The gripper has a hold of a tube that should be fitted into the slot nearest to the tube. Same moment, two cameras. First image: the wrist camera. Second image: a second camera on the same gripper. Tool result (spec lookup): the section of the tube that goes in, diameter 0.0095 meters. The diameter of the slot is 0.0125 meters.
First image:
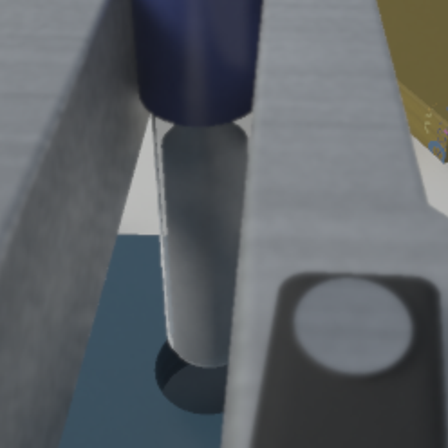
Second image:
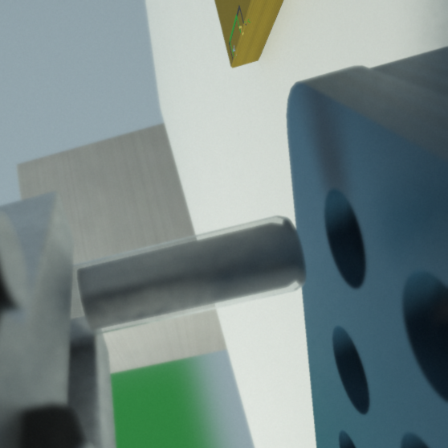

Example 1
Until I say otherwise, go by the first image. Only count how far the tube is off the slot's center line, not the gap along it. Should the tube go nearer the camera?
No

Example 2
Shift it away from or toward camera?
Away

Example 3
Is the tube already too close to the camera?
Yes
